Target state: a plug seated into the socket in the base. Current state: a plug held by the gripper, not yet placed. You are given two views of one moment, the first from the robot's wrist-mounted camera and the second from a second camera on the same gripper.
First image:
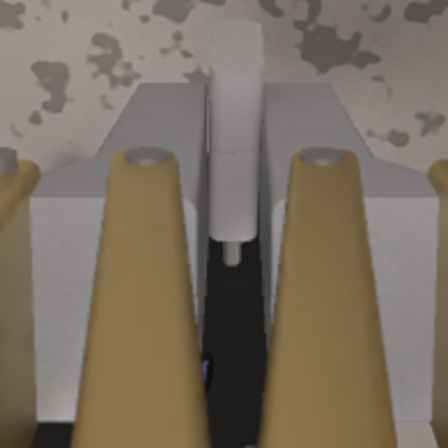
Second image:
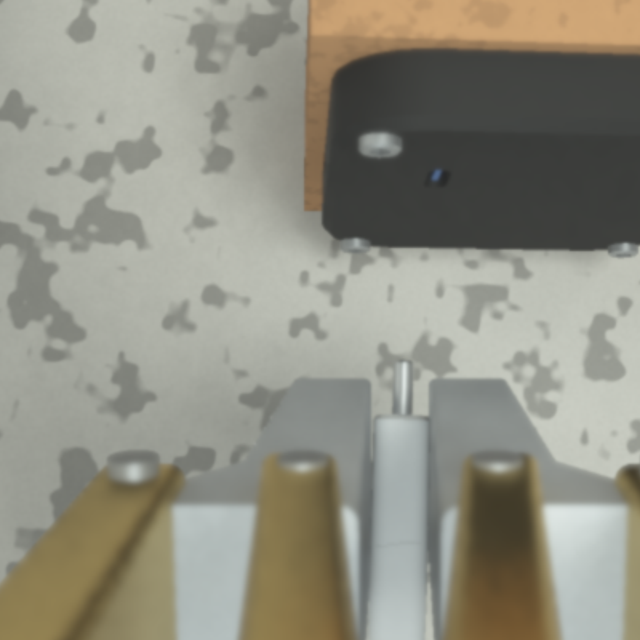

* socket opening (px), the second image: [437, 179]
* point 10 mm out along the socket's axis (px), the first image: [202, 323]
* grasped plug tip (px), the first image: [231, 248]
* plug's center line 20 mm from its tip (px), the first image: [234, 133]
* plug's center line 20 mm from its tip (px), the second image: [399, 523]
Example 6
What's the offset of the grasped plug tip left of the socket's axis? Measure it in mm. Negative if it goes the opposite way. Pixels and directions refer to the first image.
-4.4
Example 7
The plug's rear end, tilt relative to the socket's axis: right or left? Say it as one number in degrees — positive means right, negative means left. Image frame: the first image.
1
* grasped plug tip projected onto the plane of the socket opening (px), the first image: [231, 368]
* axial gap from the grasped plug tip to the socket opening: 23.9 mm
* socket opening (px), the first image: [203, 372]
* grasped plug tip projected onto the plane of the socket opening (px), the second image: [403, 180]
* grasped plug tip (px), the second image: [403, 363]
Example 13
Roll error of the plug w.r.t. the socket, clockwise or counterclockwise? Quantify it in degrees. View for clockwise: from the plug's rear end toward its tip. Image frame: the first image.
5 deg counterclockwise
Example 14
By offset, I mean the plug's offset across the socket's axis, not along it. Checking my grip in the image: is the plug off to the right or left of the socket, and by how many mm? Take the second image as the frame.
Left, 4.4 mm
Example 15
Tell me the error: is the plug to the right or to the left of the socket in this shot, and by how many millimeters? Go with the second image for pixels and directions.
To the left, 4.4 millimeters
